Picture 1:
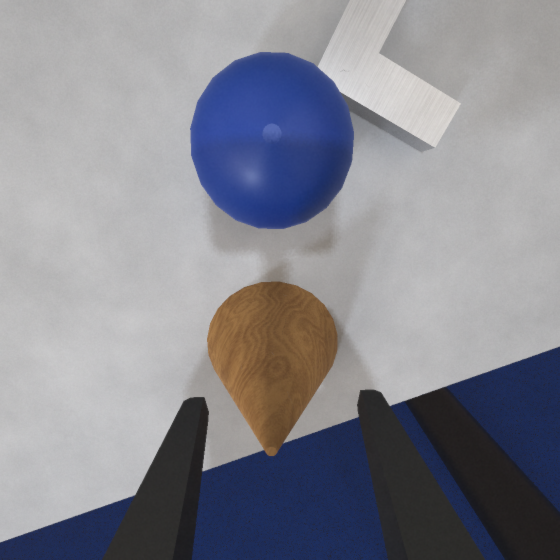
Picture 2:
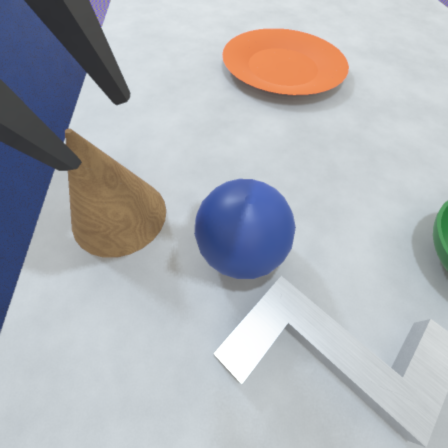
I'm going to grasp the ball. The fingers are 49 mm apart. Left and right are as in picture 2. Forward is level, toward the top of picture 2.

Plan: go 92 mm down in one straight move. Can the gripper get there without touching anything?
No
